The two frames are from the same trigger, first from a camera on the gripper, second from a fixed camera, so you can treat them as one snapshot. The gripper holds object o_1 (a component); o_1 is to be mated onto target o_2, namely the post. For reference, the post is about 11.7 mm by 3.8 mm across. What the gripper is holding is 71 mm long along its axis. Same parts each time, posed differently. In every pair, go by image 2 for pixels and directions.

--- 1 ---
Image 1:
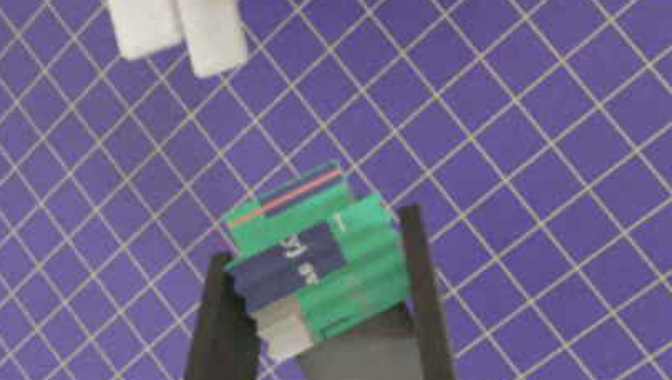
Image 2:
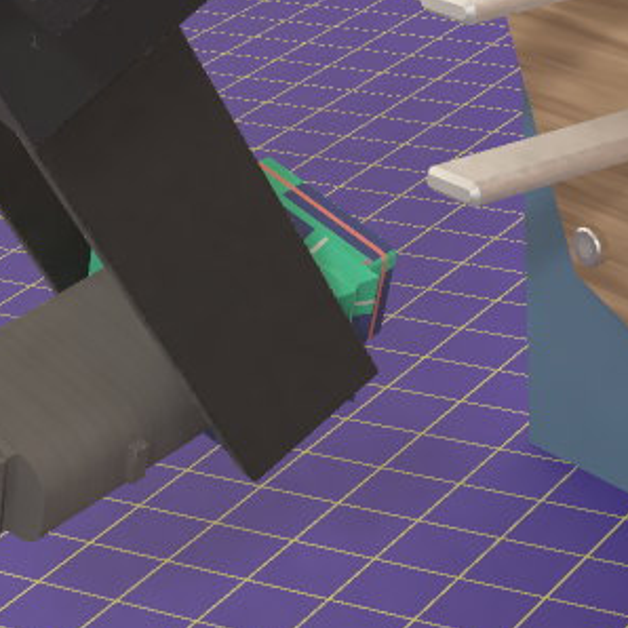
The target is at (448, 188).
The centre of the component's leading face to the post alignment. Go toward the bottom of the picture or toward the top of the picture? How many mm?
2.4 mm up
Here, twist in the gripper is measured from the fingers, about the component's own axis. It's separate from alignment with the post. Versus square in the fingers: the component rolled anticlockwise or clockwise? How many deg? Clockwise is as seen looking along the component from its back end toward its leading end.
13 deg clockwise
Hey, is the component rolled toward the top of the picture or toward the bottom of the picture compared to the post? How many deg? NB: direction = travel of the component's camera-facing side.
23 deg down
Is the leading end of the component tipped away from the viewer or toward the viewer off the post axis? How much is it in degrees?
6 deg away
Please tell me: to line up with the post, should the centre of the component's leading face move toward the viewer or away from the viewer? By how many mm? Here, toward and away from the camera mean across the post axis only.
4.5 mm away
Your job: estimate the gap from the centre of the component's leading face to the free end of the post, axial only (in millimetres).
24.6

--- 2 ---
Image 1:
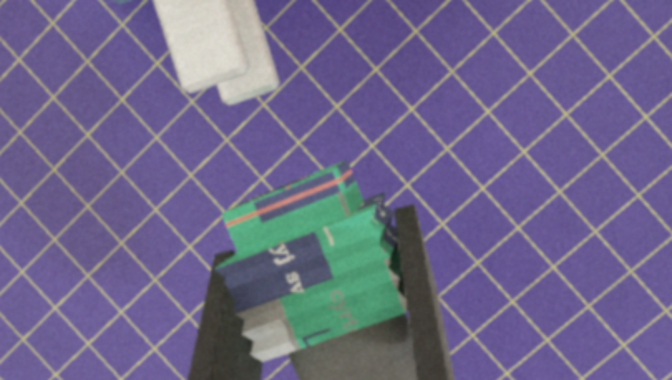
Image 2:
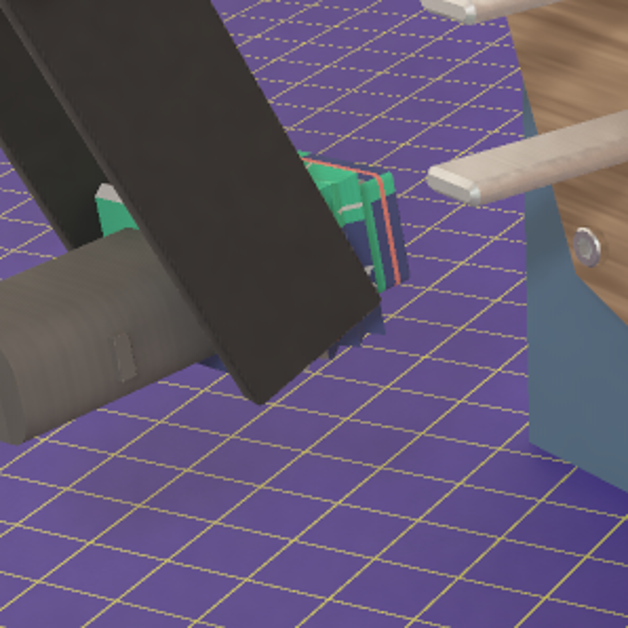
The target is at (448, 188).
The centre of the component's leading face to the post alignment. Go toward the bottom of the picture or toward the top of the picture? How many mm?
0.8 mm down
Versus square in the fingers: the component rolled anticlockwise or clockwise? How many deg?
5 deg anticlockwise
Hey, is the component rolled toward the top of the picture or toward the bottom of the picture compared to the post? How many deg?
5 deg up
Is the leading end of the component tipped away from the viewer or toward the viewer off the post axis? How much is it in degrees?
2 deg away
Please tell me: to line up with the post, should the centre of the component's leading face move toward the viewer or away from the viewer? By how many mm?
1.7 mm away
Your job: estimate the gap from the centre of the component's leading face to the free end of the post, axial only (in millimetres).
18.1

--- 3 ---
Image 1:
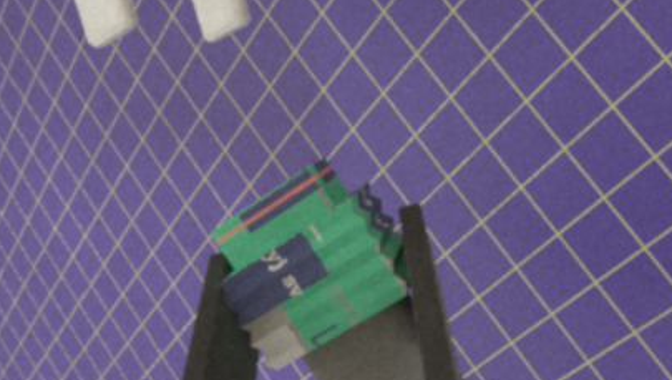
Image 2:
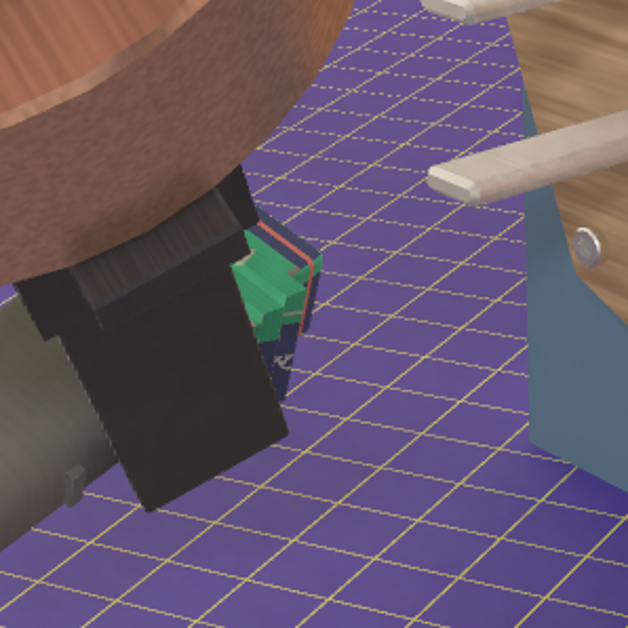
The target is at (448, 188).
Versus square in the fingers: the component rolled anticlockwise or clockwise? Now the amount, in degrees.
6 deg anticlockwise
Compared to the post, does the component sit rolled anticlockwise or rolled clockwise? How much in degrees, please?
26 deg clockwise
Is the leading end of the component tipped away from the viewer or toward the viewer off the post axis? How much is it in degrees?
5 deg away
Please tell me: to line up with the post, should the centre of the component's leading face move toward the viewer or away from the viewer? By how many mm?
3.5 mm toward
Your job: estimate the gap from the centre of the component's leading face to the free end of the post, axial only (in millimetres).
30.5

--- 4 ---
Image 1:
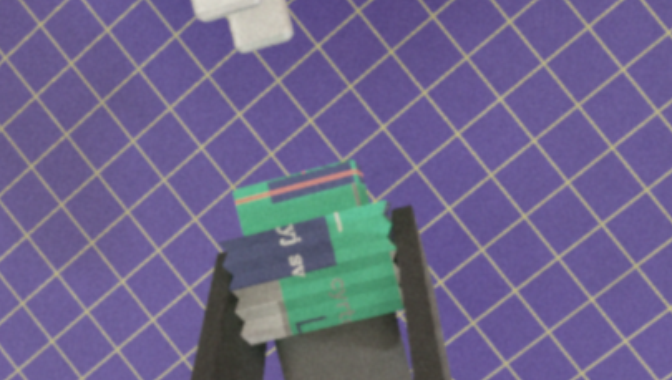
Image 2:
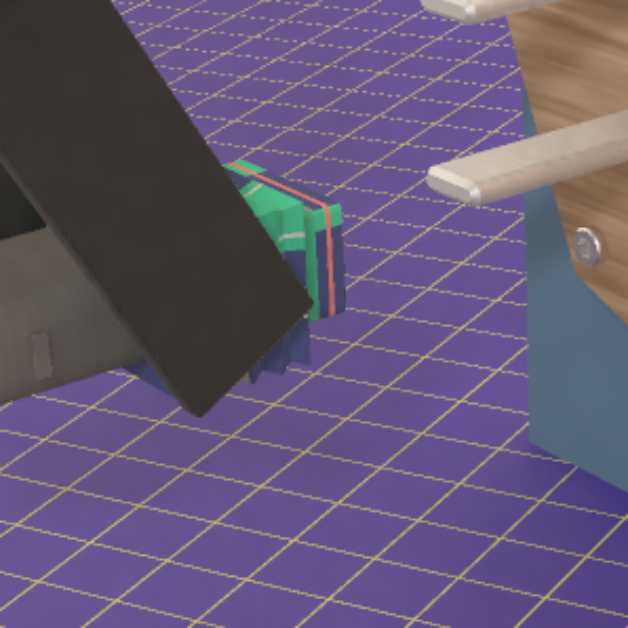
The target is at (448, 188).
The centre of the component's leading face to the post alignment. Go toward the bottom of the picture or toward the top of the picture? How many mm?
0.0 mm
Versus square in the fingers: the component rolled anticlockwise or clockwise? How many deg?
0 deg
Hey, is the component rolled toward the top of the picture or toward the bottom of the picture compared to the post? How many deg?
0 deg
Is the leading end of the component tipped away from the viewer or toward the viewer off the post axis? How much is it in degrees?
0 deg
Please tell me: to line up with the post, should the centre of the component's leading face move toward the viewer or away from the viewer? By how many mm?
0.0 mm
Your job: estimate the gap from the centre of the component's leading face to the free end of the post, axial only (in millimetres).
26.0

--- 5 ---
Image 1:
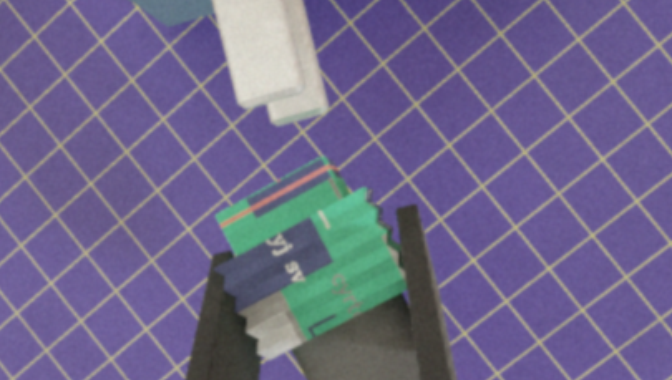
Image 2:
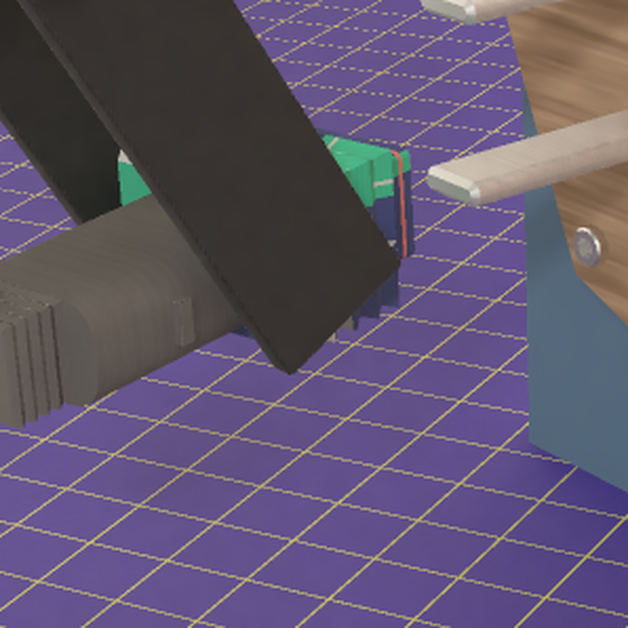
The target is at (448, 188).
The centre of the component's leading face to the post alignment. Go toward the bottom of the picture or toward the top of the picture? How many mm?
4.2 mm down
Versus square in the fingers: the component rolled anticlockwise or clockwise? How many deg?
0 deg
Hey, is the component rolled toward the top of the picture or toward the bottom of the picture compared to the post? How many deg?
0 deg
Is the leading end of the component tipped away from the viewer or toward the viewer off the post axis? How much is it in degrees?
12 deg away
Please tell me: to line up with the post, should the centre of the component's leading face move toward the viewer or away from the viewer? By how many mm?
6.8 mm toward
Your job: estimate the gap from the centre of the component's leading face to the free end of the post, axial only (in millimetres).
11.4

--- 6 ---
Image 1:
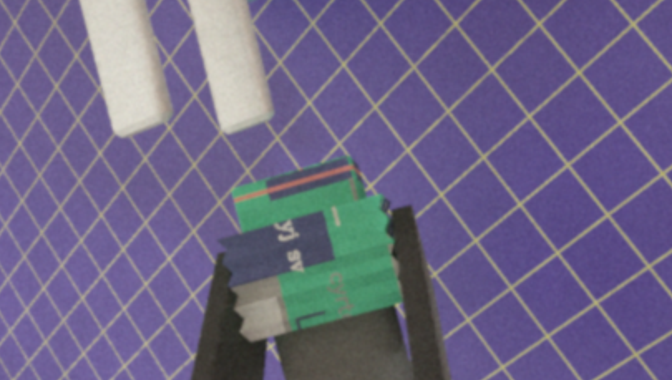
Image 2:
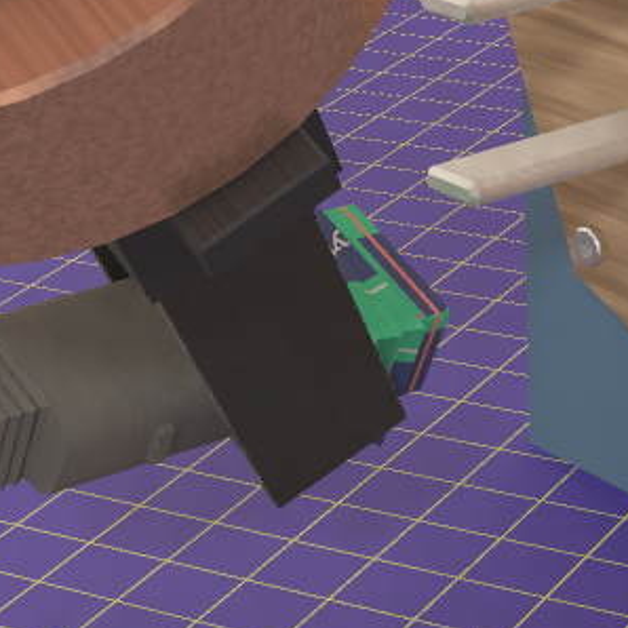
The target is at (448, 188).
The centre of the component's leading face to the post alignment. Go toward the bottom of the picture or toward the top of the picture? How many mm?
11.7 mm up
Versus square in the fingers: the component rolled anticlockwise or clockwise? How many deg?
0 deg
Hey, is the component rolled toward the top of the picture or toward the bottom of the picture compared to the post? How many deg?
25 deg down
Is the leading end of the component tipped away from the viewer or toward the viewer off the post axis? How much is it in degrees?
3 deg away
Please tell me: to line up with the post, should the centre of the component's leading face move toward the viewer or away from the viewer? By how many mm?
8.0 mm toward
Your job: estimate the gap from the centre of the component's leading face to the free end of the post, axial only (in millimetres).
9.5
